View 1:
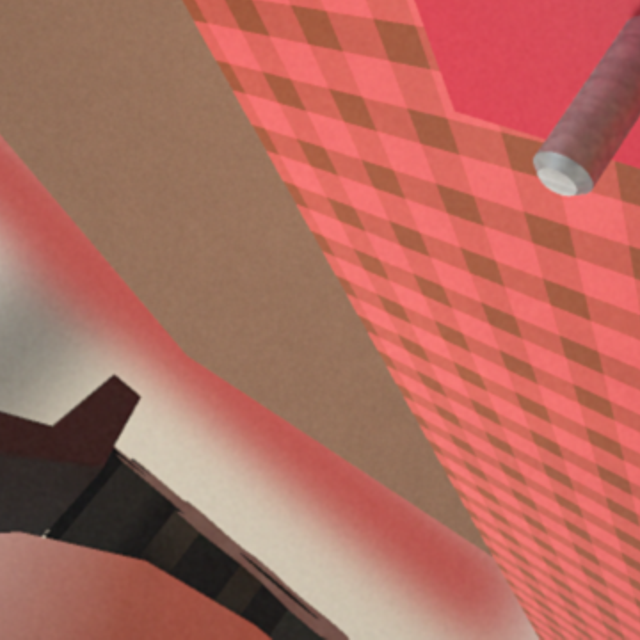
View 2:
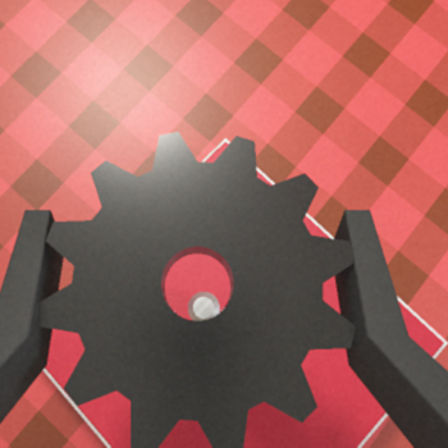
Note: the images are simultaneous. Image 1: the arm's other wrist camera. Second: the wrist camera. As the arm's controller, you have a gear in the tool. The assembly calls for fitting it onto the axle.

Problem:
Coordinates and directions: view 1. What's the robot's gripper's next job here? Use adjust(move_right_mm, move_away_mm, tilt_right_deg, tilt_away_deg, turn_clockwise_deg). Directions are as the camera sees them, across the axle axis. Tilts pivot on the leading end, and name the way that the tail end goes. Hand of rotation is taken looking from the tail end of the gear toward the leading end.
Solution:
adjust(0.9, 0.3, 2, 2, 0)
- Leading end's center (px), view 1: [278, 585]
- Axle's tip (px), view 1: [557, 182]
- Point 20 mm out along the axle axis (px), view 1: [484, 292]
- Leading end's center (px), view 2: [197, 287]
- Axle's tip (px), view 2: [203, 307]
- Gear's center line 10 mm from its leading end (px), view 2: [197, 283]
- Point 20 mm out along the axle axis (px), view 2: [201, 303]
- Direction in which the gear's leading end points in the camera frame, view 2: [0.00, 0.30, 0.95]
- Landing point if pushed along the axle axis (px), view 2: [206, 307]
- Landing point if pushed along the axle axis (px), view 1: [551, 177]
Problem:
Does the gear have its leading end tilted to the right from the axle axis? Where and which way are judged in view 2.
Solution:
No
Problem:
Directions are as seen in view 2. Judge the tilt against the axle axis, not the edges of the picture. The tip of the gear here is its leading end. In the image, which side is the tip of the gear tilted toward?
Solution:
Left
